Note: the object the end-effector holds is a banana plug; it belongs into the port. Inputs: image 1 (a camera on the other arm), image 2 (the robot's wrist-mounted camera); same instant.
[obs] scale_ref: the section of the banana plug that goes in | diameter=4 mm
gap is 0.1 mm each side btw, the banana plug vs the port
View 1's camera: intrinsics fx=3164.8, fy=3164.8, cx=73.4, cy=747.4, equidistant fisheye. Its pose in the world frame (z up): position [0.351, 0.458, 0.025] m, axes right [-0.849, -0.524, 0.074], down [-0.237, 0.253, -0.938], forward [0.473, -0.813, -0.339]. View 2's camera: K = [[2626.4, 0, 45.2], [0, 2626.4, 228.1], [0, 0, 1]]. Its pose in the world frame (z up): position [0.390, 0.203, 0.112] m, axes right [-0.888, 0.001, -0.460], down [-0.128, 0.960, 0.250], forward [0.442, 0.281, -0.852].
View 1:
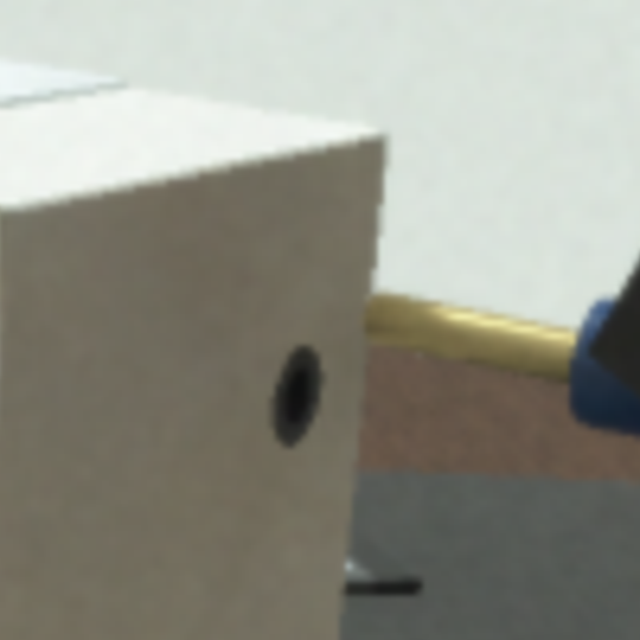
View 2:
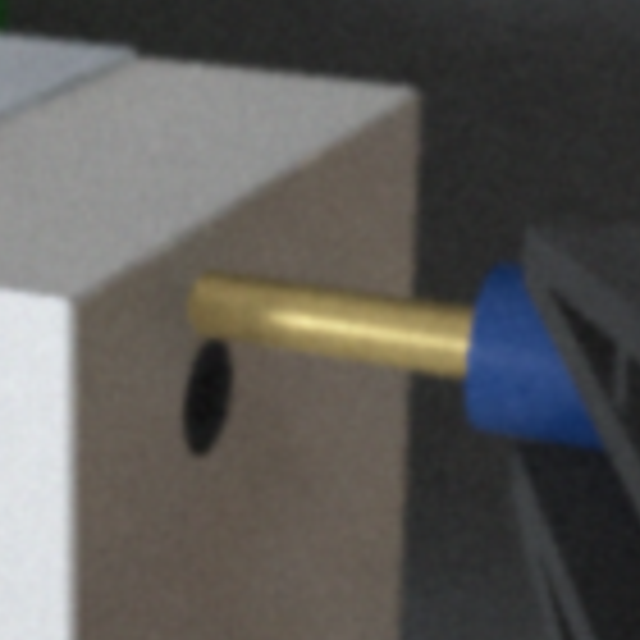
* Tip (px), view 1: (370, 315)
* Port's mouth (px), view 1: (297, 396)
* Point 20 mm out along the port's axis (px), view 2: (522, 450)
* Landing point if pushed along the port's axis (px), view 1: (352, 312)
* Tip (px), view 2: (197, 300)
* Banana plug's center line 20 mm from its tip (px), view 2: (527, 351)
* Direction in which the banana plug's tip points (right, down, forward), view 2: [-0.89, -0.13, 0.44]
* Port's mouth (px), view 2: (207, 396)
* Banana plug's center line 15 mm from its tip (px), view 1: (556, 353)
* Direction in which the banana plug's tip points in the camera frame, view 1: [-0.85, -0.24, 0.47]
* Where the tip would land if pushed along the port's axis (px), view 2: (174, 297)

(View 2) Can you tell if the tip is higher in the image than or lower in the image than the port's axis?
Higher

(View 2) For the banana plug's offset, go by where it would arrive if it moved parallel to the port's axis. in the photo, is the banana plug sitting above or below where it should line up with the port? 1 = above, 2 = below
1

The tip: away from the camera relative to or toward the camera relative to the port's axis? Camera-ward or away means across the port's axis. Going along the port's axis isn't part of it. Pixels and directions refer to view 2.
Toward

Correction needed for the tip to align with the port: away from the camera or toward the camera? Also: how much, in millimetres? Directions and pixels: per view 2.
Away, 7.6 mm
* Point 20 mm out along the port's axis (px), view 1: (550, 451)

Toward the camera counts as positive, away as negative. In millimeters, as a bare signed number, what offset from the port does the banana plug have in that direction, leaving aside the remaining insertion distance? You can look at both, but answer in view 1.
-6.4

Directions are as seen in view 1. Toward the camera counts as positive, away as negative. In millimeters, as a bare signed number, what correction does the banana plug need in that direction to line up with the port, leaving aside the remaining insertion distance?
6.4
